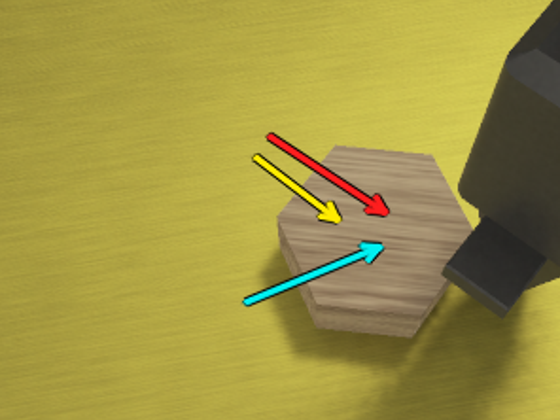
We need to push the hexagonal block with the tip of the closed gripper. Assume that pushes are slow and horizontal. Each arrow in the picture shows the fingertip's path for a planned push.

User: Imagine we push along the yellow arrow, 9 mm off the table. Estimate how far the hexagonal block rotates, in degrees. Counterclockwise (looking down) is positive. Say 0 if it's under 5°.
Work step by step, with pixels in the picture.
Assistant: The push goes from (256, 157) to (337, 219).
In the picture, it goes mostly right.
The center of mass is at (373, 242). Projected to the push's height, it's at (372, 246).
The push's line passes through the center of mass.
Pushing right, through the center of mass, slides it with almost no turn.
Answer: 0
